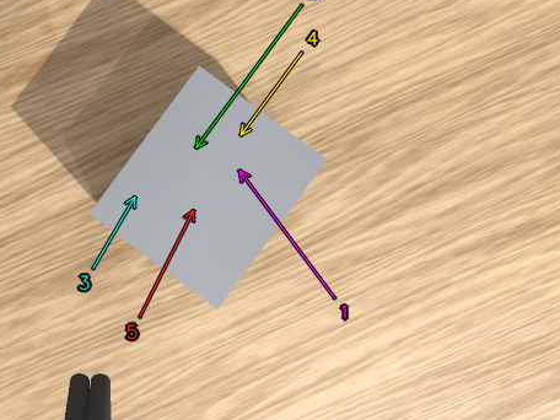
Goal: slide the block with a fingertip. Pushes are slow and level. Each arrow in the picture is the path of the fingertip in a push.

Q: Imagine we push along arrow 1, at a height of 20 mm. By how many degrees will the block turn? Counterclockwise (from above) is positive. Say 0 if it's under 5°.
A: 28
